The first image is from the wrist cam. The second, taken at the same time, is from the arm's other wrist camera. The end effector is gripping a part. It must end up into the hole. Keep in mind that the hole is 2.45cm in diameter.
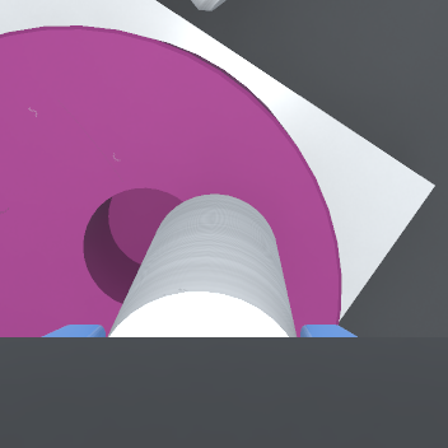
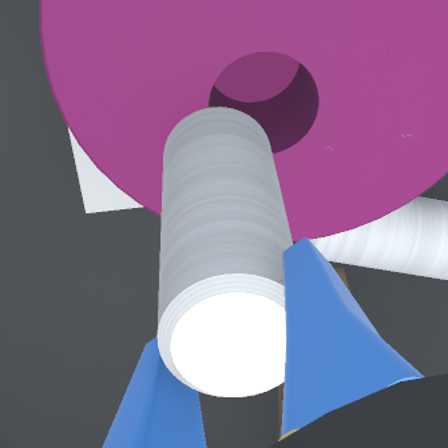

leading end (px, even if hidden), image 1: [215, 254]
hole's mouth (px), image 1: [145, 249]
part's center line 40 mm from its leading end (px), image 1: [208, 318]
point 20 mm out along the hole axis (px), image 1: [132, 275]
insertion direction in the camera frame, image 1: [0.00, -0.27, 0.96]
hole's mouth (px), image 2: [263, 104]
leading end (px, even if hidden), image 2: [216, 153]
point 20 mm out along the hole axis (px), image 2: [272, 141]
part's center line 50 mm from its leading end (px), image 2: [228, 276]
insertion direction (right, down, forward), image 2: [0.00, -0.49, 0.87]
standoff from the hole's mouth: 5.6 mm
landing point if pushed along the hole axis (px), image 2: [215, 143]
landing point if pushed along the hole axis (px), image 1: [215, 247]
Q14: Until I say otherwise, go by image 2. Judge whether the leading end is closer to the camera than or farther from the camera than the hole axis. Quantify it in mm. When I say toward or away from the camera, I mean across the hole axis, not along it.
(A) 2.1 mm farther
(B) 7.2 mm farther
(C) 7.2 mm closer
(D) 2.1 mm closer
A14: B
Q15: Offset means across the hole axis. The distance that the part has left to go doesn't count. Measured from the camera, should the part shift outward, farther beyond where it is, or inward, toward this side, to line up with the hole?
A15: Inward
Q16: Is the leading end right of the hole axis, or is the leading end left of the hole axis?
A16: left
